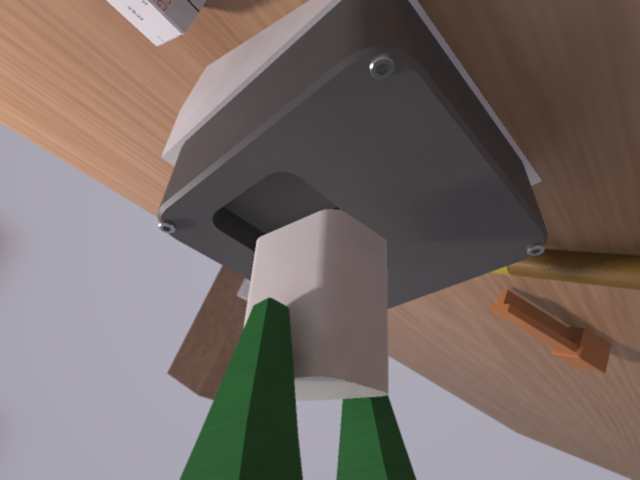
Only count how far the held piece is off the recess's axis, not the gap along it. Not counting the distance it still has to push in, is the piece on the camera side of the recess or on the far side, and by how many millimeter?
On the camera side, 4.4 mm.
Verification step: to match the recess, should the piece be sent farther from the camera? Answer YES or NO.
YES
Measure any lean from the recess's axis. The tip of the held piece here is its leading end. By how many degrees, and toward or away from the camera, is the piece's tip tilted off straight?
10 degrees, toward the camera.
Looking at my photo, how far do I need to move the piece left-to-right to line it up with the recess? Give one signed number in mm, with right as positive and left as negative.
-12.4 mm
